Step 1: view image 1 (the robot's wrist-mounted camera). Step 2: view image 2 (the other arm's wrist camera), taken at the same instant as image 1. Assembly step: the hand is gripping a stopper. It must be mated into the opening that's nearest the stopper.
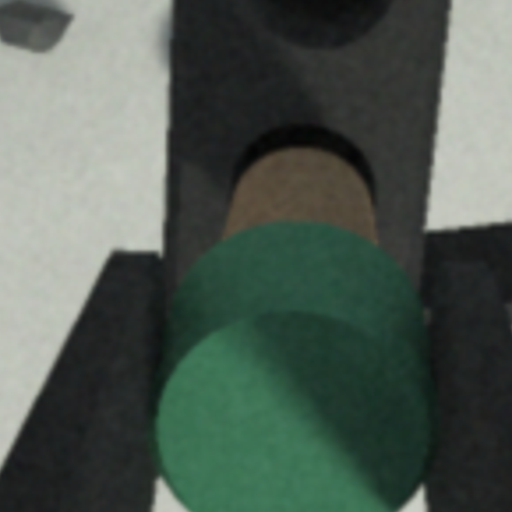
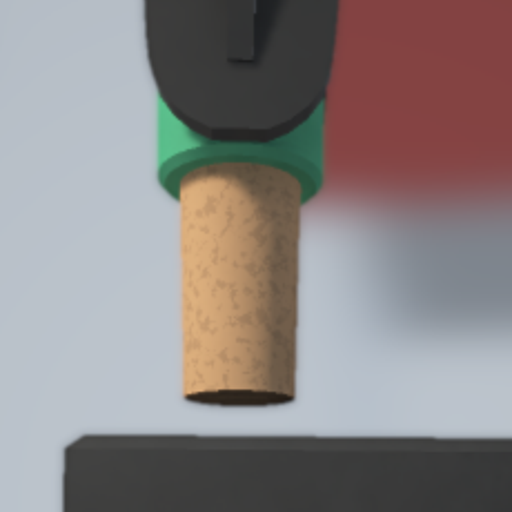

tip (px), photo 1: (301, 215)
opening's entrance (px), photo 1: (302, 195)
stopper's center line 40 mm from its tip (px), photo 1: (294, 401)
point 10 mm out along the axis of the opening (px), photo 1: (301, 228)
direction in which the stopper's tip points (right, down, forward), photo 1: [0.02, -0.37, 0.93]
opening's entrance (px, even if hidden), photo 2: (238, 445)
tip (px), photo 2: (239, 399)
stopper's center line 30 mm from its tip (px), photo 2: (240, 178)
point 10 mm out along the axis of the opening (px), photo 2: (239, 371)
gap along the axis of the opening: 6 mm
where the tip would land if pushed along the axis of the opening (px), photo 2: (239, 445)
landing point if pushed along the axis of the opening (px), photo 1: (302, 194)

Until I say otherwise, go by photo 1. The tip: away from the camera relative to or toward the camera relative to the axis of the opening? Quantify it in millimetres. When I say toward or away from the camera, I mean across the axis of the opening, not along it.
0 mm

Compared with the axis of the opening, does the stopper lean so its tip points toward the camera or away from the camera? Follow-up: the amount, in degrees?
0 degrees

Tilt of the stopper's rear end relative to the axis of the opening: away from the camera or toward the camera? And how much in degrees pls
0 degrees

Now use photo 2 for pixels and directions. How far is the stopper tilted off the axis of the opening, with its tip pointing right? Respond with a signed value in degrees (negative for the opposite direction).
0
